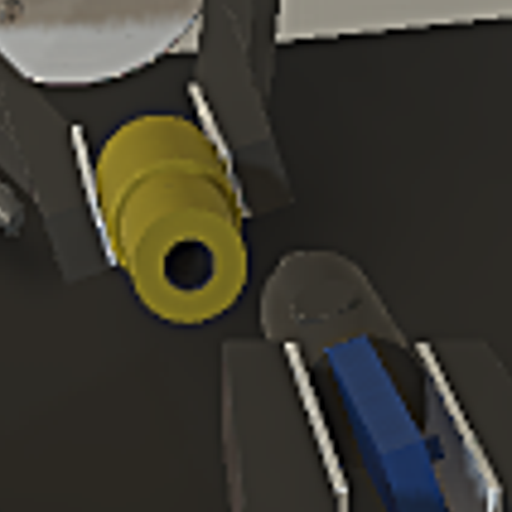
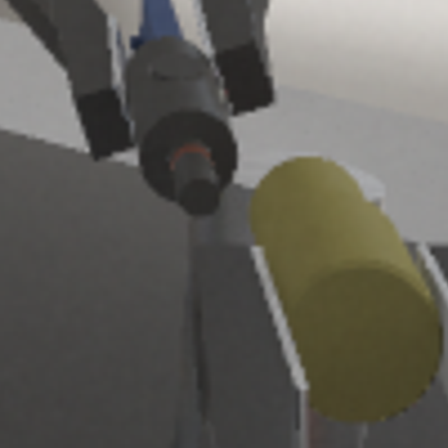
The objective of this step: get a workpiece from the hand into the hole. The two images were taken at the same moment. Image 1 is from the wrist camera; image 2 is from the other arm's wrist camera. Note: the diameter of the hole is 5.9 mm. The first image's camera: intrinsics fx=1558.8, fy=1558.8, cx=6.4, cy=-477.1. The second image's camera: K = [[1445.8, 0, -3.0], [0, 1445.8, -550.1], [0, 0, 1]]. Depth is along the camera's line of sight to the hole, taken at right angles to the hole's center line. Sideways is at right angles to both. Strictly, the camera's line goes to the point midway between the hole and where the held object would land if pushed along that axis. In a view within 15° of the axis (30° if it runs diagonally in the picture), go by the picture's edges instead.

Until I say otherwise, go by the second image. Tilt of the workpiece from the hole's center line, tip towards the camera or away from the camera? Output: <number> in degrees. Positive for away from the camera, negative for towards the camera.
4
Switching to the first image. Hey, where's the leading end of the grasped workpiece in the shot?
[298, 273]
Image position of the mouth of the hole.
[189, 265]
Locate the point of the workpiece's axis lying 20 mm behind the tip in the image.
[344, 360]
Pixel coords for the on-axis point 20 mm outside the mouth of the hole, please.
[223, 361]
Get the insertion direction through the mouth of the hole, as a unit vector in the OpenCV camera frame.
[-0.06, -0.03, 1.00]
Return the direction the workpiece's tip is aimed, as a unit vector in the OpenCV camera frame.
[-0.05, 0.03, 1.00]
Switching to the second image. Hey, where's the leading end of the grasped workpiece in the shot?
[200, 198]
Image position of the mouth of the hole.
[307, 214]
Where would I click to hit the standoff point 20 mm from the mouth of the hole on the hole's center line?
[273, 131]
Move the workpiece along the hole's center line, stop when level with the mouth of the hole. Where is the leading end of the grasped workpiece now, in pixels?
[208, 228]
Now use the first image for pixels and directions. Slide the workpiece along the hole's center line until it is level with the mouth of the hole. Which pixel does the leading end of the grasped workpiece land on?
[284, 245]
